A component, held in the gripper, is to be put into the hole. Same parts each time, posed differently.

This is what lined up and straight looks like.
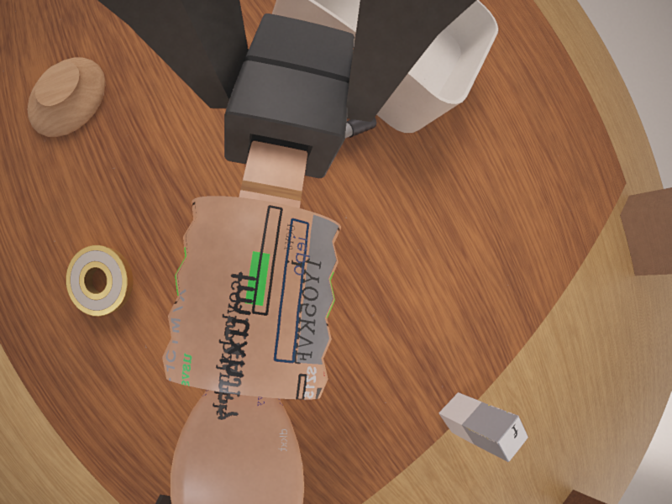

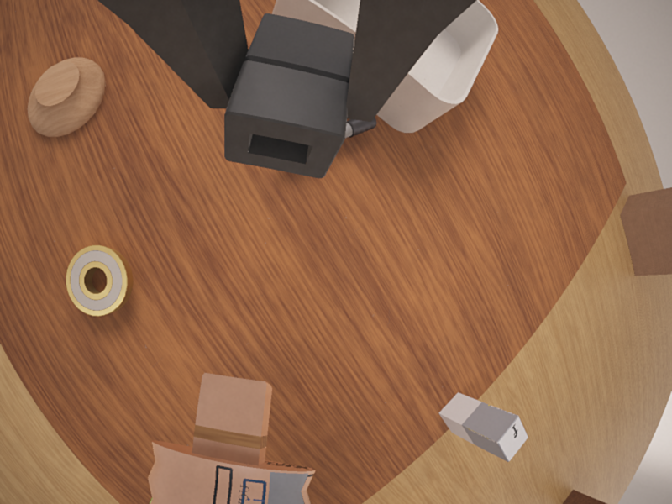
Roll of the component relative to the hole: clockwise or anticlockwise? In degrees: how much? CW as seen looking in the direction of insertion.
anticlockwise, 16 degrees

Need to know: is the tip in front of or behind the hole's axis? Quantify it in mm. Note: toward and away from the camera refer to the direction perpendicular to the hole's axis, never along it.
behind, 1.3 mm
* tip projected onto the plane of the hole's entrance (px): (273,151)
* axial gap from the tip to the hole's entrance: 44.7 mm

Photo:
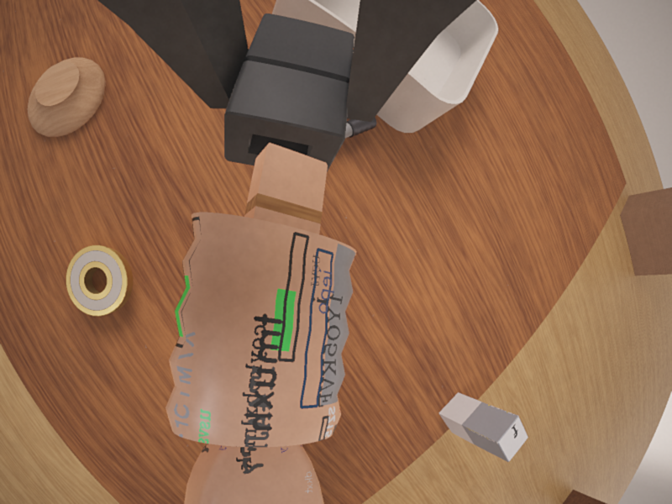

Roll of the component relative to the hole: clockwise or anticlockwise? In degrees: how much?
clockwise, 16 degrees

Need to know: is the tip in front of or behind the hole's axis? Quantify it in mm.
in front, 8.5 mm
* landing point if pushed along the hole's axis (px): (297,126)
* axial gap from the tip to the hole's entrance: 7.2 mm

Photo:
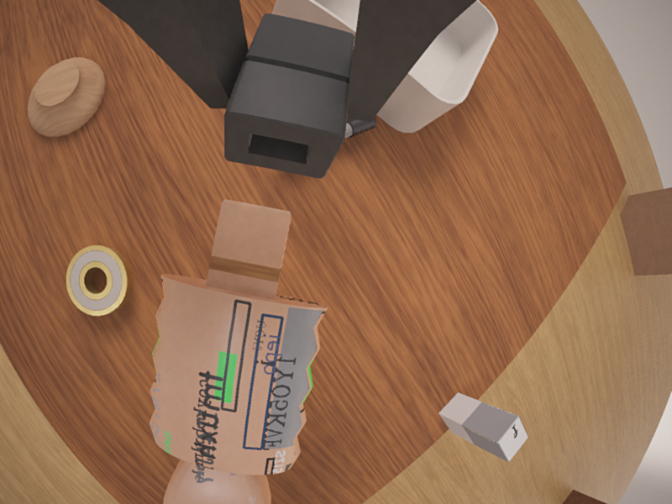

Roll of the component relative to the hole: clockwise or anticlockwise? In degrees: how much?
anticlockwise, 6 degrees

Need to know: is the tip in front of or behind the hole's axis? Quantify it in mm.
in front, 7.0 mm
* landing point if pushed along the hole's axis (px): (275,127)
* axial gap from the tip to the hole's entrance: 16.7 mm

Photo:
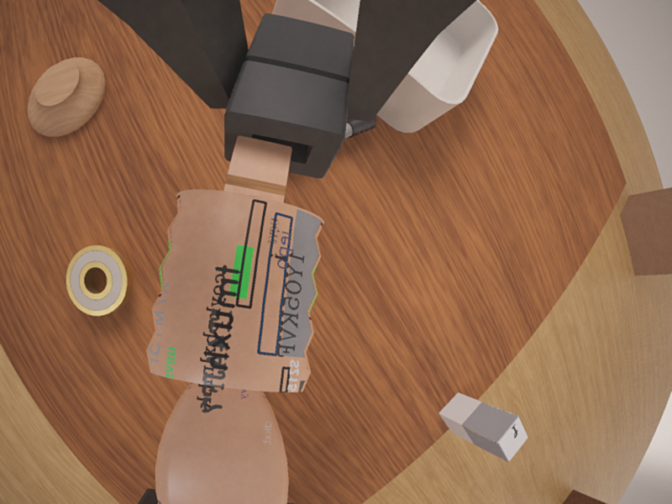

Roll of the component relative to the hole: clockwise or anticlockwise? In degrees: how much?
clockwise, 3 degrees
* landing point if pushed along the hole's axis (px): (263,147)
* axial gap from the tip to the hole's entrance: 0.2 mm

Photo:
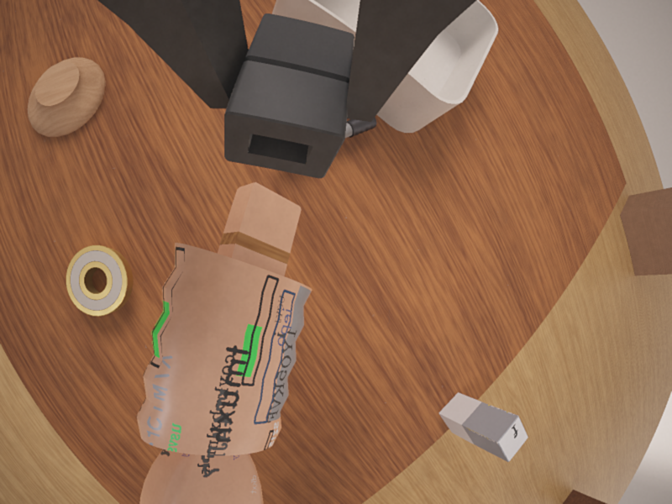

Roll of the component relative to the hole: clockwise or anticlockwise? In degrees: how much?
clockwise, 32 degrees

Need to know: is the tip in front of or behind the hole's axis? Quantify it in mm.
in front, 1.9 mm
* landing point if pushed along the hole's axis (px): (280,144)
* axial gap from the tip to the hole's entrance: 11.9 mm

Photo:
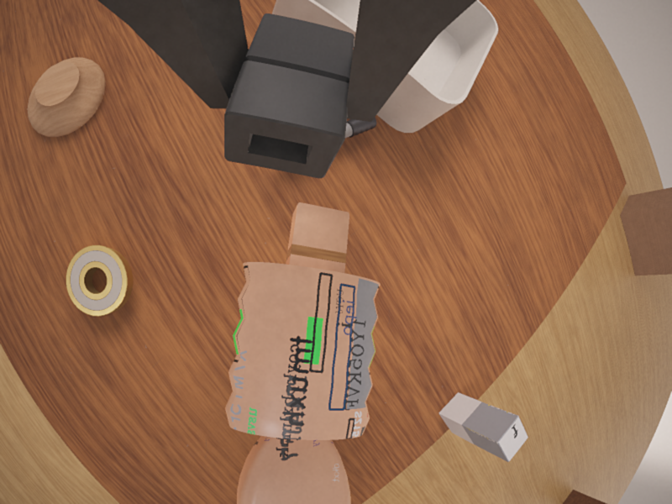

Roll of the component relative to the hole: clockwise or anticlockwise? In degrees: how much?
clockwise, 1 degree

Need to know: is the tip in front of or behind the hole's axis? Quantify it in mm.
behind, 7.6 mm
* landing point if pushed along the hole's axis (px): (325,175)
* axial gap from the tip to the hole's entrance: 9.2 mm

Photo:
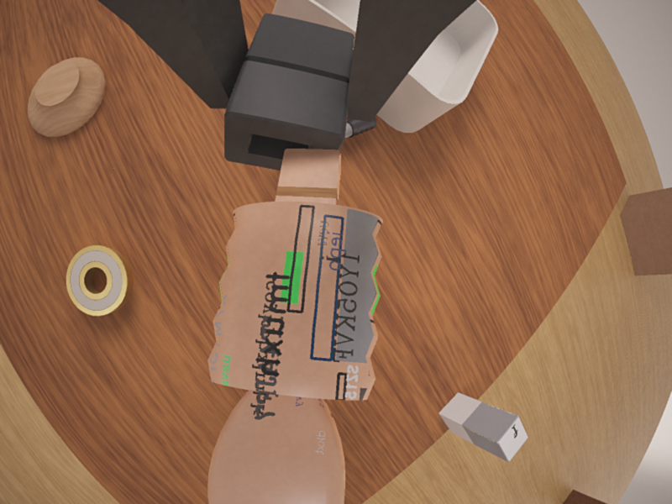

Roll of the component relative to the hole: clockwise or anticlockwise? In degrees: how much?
anticlockwise, 19 degrees

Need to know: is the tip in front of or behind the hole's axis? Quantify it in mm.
behind, 0.3 mm
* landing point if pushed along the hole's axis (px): (314,155)
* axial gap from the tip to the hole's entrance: 0.3 mm
